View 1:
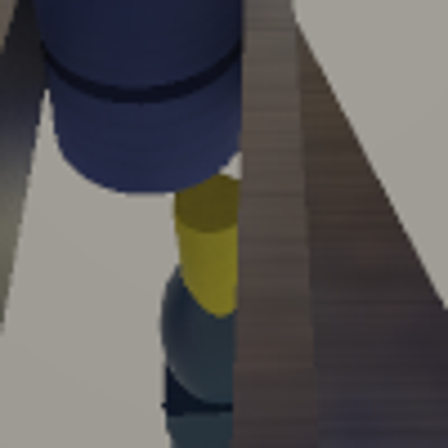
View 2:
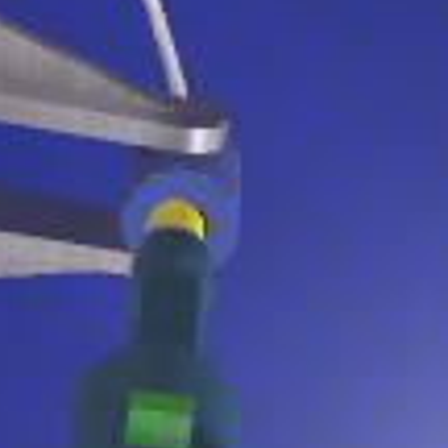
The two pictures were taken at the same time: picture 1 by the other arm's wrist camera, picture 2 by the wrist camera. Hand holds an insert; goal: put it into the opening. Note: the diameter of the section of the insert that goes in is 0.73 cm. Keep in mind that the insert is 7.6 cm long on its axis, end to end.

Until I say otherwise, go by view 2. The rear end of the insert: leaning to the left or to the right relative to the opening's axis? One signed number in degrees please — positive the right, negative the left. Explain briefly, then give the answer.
Tip at [175, 225]
50 mm back along its center line: [155, 411]
If it were straight, that would be at [147, 428]
The difference has a component of 6.4 px to the right
At about 9.94 px/mm, that's 6.4 / 9.94 = 0.6 mm
Its rear end leans asin(0.6 / 50) = 1° that way, so its tip points to the left
Answer: 1

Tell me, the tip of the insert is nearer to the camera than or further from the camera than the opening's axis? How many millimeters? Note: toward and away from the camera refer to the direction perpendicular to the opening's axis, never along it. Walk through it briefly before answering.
View 2: tip at [175, 225], opening at [179, 226]
View 1: tip at [211, 201], opening at [152, 122]
Let g be the gap along the axis, d the offset away from view 2's camera, and s the offset to the right in view 2
s ≈ -0.5 mm
In view 2 it looks -0.1 mm out along the axis: 0.41 g + 0.91 d = -0.1
In view 1 it looks 7.8 mm out along the axis: 0.67 g - 0.08 d - 0.74 s = 7.8
Solving: g = 10.5 mm, d = -4.8 mm
Answer: 4.8 mm nearer

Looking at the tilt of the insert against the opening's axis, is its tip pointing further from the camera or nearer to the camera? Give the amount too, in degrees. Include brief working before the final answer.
If it were straight, the insert would be seen about 24° from end-on
It's seen about 22° from end-on
Its rear end leans 24 - 22 = 2° nearer to the camera, so its tip points further from the camera
Answer: 2° further
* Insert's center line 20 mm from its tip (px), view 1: [225, 323]
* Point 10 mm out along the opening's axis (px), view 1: [159, 195]
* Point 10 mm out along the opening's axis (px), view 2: [175, 256]
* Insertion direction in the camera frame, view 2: [-0.02, -0.58, 0.81]
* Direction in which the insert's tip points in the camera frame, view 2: [-0.04, -0.55, 0.83]
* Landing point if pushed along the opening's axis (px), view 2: [179, 194]
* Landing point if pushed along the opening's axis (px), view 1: [207, 125]

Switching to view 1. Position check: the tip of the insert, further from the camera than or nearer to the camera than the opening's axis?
Nearer

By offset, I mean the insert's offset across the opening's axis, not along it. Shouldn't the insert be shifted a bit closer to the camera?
No

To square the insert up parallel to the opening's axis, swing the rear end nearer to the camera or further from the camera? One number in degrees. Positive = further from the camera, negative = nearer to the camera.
-1
